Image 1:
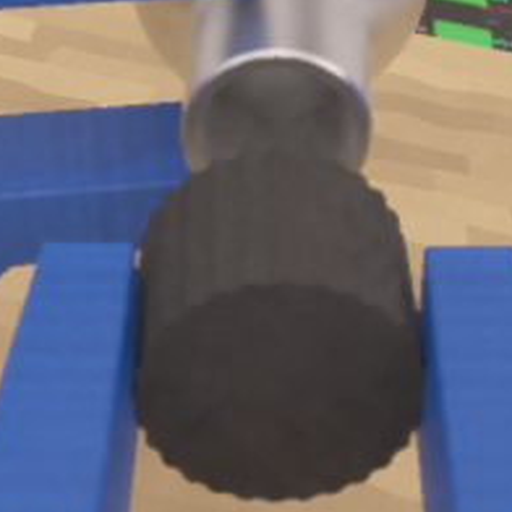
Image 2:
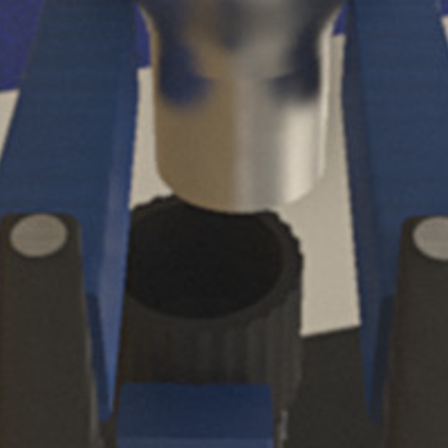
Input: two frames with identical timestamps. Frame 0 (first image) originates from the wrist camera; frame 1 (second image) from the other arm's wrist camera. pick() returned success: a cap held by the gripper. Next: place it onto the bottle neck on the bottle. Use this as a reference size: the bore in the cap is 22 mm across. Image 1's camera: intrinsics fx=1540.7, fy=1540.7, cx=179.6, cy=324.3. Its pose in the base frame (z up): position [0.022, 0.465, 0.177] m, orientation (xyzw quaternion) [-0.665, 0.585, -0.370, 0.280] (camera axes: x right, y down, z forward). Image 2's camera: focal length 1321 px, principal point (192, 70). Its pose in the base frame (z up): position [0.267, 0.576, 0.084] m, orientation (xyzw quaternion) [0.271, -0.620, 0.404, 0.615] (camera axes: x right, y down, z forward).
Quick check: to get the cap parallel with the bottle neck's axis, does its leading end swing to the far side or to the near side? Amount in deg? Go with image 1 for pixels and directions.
Near side, 0.1°
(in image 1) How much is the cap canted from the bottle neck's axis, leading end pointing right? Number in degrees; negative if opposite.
-2.5
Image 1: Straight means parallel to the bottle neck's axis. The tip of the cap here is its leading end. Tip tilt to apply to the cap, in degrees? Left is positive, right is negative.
-2.5°
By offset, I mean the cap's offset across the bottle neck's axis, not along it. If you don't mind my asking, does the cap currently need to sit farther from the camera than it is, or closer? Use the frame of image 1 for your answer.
closer
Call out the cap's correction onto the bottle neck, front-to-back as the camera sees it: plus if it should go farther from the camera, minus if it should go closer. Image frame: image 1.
-5.2 mm
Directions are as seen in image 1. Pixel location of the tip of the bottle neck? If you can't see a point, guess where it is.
(276, 137)
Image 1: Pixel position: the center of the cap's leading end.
(272, 261)
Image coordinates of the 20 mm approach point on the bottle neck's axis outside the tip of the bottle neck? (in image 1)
(274, 249)
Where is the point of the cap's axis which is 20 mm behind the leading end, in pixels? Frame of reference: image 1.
(279, 392)
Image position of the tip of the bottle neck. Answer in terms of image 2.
(239, 161)
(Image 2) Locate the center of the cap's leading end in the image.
(198, 257)
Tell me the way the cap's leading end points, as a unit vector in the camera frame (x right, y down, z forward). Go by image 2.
[-0.02, -0.82, -0.57]
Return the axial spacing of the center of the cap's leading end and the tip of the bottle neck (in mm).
15.1 mm
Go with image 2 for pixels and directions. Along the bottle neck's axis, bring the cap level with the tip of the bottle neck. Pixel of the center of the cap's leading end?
(196, 162)
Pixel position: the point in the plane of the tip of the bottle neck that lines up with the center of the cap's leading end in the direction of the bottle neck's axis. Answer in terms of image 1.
(273, 178)
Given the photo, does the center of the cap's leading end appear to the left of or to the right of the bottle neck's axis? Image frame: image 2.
Left
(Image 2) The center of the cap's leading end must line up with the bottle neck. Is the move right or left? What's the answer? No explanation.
Right
